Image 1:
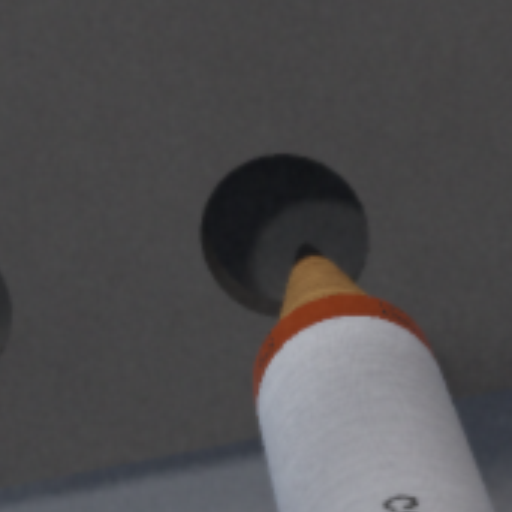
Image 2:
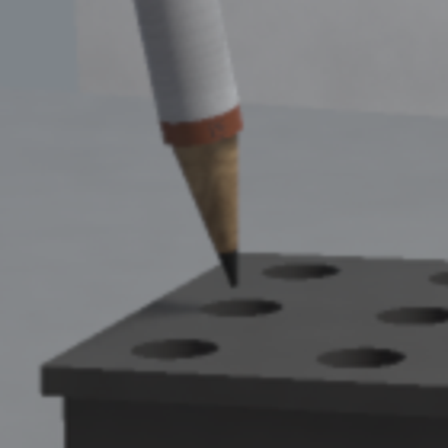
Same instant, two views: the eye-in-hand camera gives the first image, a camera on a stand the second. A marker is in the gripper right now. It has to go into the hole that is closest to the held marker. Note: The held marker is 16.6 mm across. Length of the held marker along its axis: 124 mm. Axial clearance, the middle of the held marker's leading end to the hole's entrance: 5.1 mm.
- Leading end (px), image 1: (305, 250)
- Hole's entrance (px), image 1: (284, 237)
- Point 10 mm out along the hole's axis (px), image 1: (277, 264)
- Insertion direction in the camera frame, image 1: [0.00, -0.42, 0.91]
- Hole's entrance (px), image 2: (241, 308)
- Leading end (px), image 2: (234, 286)
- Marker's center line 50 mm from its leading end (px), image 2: (186, 52)
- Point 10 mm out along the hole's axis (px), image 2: (240, 260)
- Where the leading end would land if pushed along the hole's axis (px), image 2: (235, 310)
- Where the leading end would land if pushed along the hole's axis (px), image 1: (309, 236)
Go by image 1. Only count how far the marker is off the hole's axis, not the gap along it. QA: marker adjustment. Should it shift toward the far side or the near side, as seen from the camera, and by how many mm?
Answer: Far side, 0.7 mm
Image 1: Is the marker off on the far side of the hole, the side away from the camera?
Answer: No
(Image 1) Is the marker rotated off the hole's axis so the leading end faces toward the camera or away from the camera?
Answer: Toward
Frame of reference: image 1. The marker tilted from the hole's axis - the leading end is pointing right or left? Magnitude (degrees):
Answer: Left, 11°
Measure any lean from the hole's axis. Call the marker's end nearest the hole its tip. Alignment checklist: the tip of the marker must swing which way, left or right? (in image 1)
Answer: right
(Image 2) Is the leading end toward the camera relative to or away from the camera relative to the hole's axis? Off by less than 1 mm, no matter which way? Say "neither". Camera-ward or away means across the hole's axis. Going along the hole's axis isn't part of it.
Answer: Toward
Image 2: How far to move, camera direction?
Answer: 2.1 mm away from the camera.
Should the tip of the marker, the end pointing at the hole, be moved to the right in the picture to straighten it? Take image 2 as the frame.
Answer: No
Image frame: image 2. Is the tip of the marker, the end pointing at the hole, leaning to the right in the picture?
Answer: Yes
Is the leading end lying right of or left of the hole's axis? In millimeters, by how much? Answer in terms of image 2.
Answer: Left, 1.3 mm
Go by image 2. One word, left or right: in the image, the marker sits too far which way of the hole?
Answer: left
